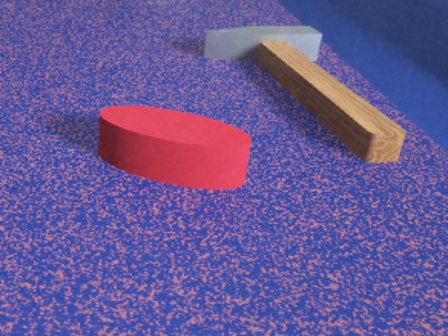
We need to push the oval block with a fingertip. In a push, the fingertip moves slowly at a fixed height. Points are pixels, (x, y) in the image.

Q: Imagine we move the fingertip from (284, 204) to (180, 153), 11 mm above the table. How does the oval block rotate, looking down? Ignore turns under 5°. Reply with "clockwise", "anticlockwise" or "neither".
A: anticlockwise
